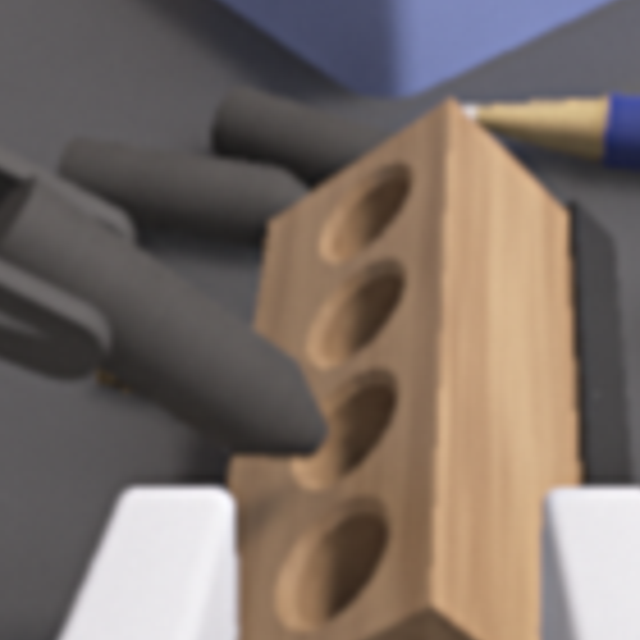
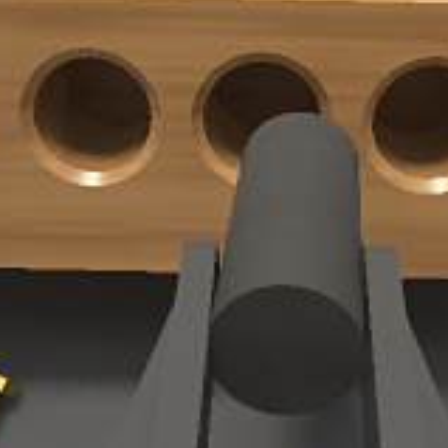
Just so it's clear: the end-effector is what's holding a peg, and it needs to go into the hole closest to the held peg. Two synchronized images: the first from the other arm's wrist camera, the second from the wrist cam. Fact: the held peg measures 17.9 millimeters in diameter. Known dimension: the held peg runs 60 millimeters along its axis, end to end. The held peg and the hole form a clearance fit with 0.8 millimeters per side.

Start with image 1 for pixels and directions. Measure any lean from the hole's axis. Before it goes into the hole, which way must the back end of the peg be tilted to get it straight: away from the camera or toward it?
The back end must be tilted 6° toward the camera.
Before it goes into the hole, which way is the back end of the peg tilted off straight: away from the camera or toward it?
The back end is tilted 6° away from the camera.
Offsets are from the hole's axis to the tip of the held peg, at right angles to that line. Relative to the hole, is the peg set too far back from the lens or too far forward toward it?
Too far forward toward the lens, 4.7 mm.
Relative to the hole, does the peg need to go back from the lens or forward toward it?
Back from the lens, 4.7 mm.
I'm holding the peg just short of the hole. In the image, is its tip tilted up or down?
Up
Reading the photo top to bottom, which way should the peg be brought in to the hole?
Toward the top
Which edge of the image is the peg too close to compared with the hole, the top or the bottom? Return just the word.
bottom
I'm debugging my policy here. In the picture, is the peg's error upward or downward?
Downward
